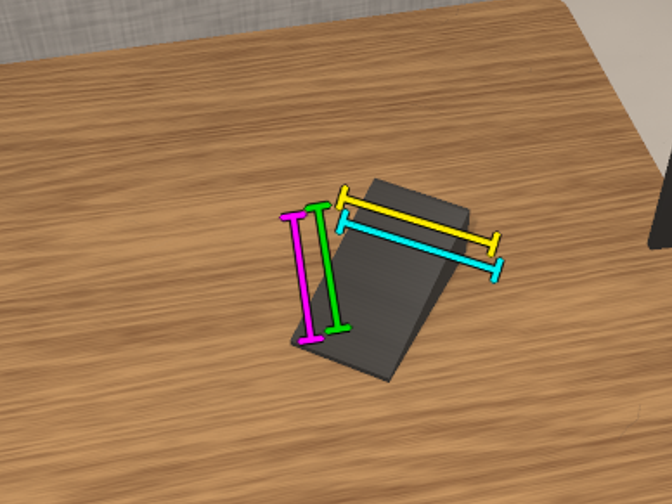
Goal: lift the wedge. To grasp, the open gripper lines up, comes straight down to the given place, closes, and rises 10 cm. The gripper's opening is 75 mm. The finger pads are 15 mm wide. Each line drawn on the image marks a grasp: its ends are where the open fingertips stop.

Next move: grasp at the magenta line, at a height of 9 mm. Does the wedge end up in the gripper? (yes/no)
no
